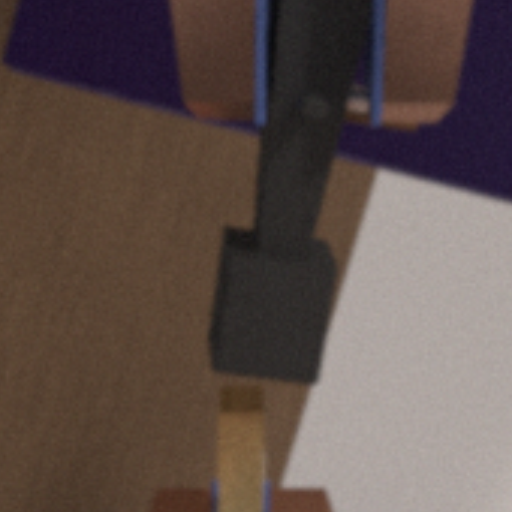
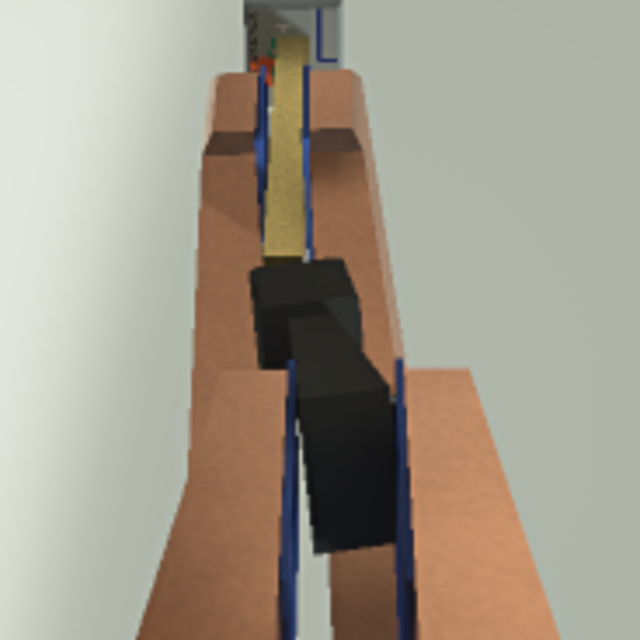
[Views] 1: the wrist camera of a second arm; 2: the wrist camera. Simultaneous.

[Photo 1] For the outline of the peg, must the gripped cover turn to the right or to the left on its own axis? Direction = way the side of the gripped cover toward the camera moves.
left

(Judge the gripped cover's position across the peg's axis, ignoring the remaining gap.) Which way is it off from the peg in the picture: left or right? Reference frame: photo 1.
Right

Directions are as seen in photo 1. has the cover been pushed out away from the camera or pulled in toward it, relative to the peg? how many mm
pulled in toward the camera, 1 mm

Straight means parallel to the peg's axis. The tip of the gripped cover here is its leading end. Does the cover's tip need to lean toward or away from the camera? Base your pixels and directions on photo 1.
It needs to lean away from the camera.

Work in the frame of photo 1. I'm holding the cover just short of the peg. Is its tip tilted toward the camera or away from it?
Toward the camera.
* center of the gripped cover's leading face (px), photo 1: [261, 361]
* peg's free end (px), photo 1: [241, 398]
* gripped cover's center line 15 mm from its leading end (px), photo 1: [289, 183]
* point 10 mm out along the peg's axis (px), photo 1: [241, 288]
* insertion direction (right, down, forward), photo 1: [0.00, 0.87, 0.49]
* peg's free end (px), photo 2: [283, 281]
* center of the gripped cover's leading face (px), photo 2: [300, 313]
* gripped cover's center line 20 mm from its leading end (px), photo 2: [330, 406]
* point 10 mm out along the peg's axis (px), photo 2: [280, 336]
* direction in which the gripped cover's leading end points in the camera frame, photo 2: [-0.13, -0.43, 0.89]
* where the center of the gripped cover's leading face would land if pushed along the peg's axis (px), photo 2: [301, 292]
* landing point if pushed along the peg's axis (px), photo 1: [261, 404]

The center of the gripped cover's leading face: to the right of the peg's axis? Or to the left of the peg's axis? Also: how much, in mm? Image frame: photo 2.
right, 2 mm

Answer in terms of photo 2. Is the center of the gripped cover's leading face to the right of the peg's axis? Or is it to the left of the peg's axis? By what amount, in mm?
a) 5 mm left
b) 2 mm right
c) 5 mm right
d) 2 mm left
b
